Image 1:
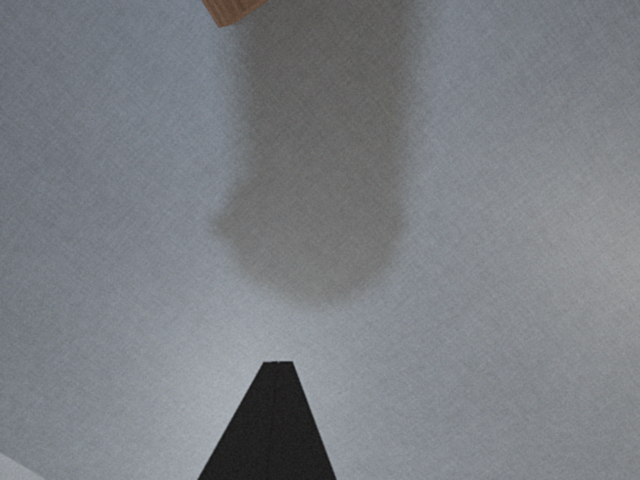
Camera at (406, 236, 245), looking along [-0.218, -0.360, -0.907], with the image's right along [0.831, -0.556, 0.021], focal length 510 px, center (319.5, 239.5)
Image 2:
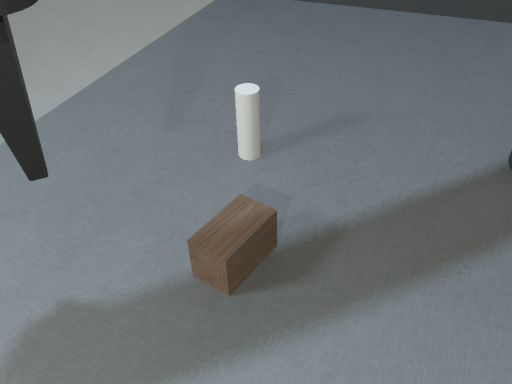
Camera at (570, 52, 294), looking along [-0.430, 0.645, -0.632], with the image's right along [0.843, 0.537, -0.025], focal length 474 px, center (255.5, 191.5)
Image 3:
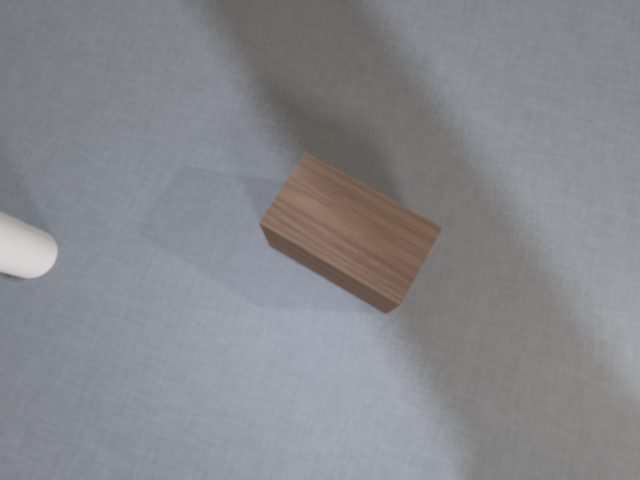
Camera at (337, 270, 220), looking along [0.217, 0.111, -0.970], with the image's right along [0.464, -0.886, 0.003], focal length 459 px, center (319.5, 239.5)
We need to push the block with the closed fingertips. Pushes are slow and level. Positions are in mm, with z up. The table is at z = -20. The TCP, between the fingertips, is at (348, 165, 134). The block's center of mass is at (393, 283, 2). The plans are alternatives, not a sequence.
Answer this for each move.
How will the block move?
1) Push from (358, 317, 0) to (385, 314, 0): It slides, and turns clockwise by about 20° (seen from above).
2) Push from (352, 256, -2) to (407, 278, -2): It slides, and turns counterclockwise by about 55° (seen from above).
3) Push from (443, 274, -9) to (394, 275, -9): It slides, and turns clockwise by about 30° (seen from above).
